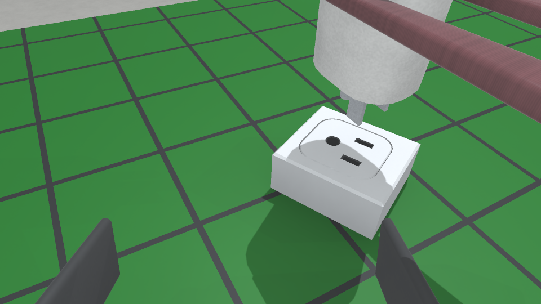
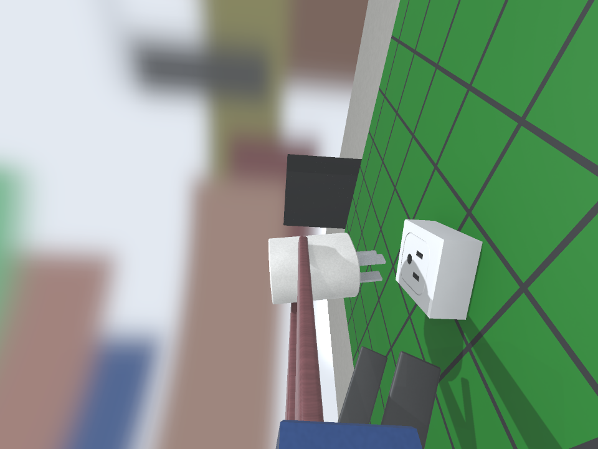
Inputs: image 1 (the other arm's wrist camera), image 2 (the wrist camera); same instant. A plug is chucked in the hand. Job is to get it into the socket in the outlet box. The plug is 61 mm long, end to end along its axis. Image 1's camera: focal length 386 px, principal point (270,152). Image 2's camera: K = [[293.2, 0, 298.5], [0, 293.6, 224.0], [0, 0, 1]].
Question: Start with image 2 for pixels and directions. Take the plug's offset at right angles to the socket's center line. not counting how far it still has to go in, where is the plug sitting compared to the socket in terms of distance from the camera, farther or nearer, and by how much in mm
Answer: nearer, 0.8 mm
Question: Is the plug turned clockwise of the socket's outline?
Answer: Yes.
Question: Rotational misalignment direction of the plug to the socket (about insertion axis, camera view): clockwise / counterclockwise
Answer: clockwise
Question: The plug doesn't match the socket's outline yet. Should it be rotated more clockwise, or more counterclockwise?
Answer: It should be rotated more counterclockwise.
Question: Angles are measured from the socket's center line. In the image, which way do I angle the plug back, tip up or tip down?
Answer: Tip down
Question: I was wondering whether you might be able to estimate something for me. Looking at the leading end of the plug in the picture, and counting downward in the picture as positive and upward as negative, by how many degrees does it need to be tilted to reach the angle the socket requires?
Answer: +8°
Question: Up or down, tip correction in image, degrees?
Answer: Down 8°
